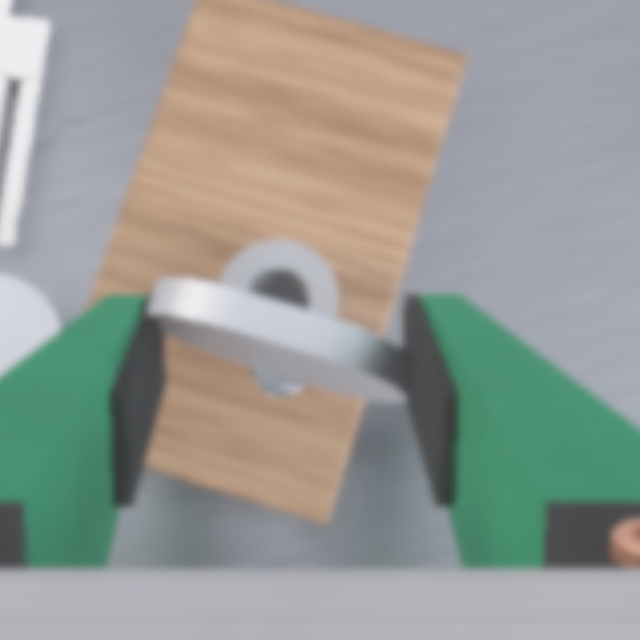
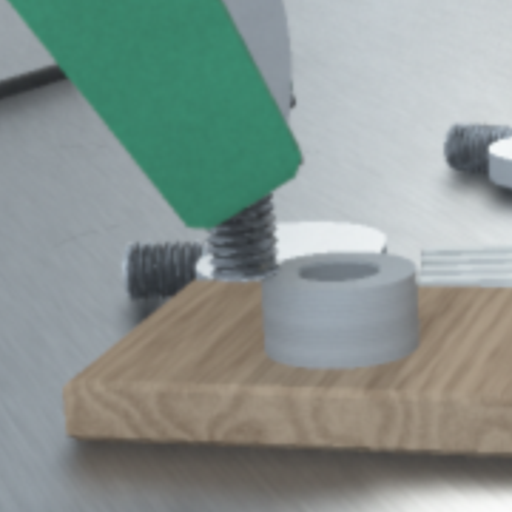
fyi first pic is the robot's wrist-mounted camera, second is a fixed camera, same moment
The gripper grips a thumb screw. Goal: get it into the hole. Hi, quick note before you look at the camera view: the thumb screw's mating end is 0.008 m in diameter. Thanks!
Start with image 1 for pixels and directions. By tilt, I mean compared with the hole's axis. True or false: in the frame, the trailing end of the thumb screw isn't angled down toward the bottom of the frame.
False

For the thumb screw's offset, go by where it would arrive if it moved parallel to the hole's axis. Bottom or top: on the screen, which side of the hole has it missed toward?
bottom

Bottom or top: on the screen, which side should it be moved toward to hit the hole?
top

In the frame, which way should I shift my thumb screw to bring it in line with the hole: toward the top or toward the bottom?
top
